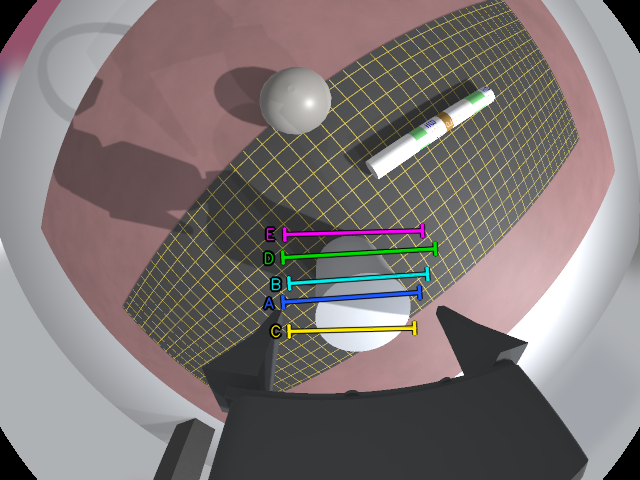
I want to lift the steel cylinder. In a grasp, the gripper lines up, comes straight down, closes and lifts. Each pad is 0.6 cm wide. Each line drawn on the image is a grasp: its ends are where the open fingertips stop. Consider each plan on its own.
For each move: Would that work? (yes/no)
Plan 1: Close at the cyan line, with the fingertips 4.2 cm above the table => yes
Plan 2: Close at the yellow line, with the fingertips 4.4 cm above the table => no
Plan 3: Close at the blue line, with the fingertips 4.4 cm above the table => yes
